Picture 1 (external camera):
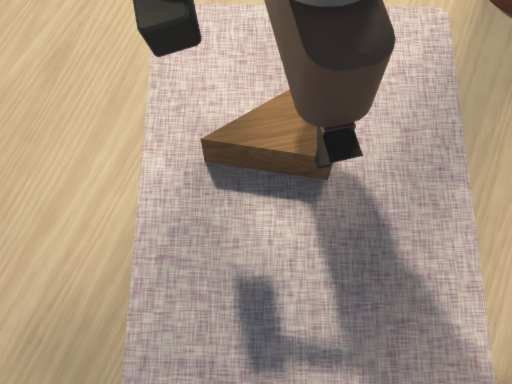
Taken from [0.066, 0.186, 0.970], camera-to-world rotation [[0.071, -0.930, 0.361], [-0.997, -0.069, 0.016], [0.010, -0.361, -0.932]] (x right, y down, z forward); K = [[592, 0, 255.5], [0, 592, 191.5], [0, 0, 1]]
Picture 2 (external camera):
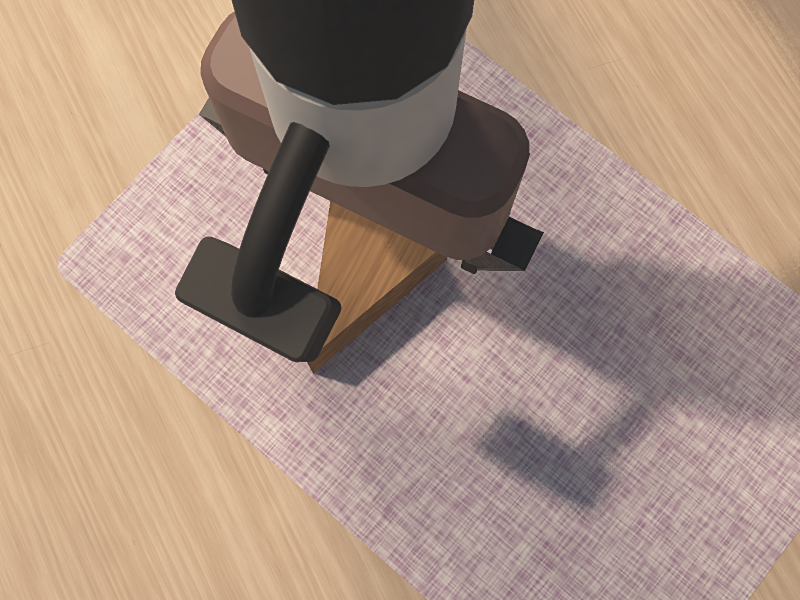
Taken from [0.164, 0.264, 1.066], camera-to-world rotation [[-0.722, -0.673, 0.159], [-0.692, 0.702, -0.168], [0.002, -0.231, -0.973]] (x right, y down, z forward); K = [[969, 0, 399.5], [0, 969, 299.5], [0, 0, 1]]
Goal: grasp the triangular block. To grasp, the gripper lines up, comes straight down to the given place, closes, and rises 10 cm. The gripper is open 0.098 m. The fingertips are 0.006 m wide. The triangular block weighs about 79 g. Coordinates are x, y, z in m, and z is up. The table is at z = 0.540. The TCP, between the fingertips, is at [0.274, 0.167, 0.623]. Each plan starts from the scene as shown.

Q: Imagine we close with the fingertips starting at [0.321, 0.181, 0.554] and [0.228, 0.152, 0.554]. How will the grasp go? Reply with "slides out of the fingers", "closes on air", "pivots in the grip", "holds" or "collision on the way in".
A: holds

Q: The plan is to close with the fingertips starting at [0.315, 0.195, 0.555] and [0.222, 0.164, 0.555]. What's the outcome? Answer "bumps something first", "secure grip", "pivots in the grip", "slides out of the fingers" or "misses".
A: secure grip

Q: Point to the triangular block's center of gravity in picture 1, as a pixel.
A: [281, 136]

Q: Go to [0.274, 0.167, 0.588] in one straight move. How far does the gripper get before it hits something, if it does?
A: All the way

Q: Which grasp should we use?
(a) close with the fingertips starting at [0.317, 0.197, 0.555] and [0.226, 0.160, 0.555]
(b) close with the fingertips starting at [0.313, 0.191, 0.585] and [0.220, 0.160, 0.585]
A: (a)

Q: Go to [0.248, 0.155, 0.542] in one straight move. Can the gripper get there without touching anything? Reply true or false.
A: false

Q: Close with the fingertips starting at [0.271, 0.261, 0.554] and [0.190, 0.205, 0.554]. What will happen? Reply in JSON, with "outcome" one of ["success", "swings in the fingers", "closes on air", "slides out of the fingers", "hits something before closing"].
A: {"outcome": "closes on air"}

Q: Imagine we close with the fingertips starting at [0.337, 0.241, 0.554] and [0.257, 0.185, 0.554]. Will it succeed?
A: No

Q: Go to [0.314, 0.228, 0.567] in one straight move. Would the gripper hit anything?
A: Yes

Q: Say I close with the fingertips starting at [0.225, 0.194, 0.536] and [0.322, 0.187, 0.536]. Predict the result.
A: A finger hits the table on the way in.
